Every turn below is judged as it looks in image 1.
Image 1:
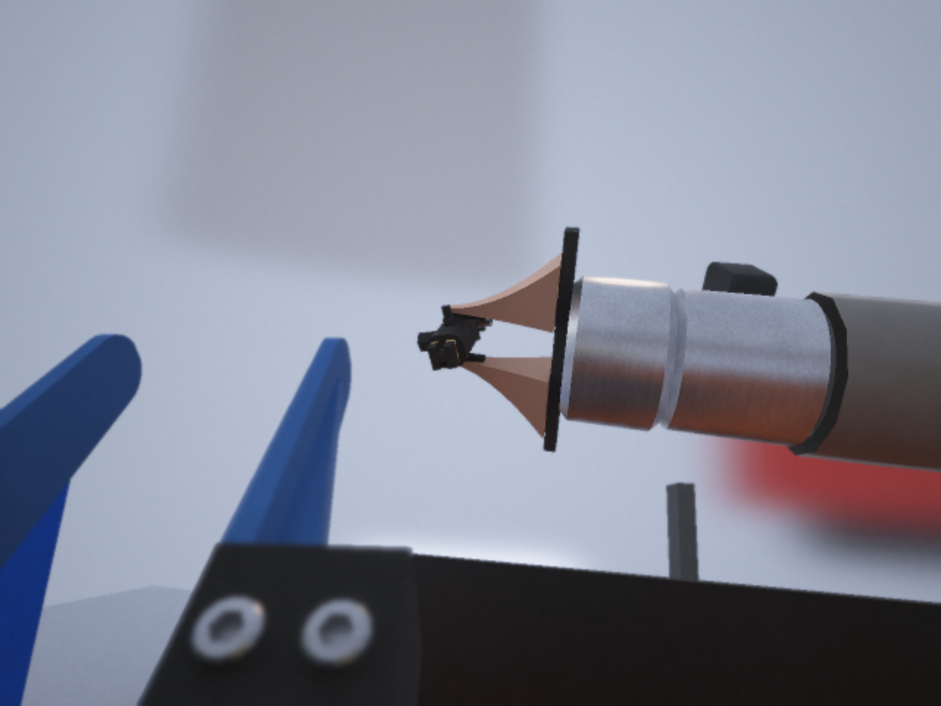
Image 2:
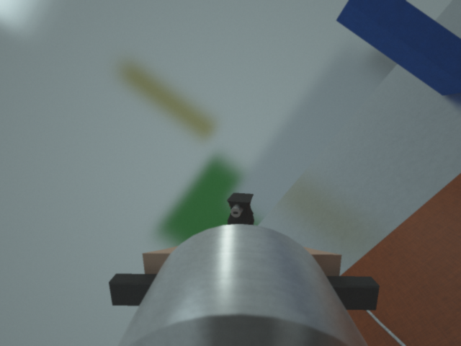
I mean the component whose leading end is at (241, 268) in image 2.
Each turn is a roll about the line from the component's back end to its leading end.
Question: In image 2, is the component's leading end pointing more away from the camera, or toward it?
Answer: away
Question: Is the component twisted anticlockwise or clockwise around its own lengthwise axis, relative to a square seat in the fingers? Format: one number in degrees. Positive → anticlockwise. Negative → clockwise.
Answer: +13
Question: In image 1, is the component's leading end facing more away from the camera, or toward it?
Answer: toward
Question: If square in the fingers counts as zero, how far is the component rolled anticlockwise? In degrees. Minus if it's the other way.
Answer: +13
